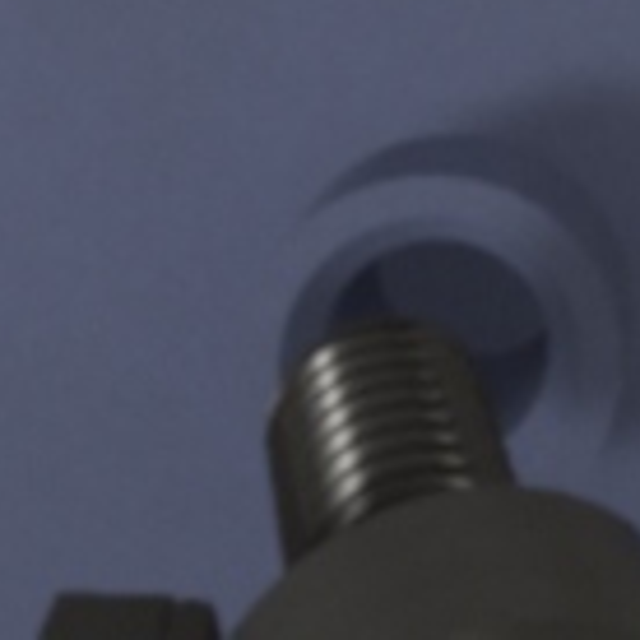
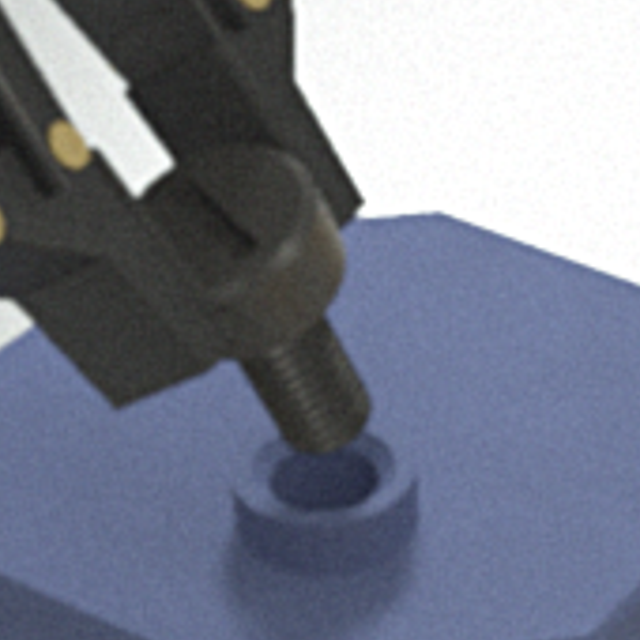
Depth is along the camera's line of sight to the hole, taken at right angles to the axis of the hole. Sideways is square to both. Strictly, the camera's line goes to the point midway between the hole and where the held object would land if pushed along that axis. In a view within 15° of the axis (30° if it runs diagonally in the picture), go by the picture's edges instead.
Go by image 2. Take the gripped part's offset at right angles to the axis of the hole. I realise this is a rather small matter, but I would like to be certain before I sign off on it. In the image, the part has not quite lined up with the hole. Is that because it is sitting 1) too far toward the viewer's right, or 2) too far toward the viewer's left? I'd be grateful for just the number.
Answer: 1

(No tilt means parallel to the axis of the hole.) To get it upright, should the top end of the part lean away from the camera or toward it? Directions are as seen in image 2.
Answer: away

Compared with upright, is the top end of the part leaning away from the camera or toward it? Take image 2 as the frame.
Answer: toward

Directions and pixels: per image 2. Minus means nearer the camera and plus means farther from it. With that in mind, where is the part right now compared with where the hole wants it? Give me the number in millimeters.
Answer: +2 mm

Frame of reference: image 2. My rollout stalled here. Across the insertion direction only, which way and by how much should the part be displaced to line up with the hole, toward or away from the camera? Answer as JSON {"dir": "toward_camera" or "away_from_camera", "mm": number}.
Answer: {"dir": "toward_camera", "mm": 2}

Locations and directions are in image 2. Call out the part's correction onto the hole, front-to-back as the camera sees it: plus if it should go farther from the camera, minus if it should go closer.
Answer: -2 mm

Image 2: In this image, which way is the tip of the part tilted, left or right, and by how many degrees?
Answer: Right, 16.7 degrees
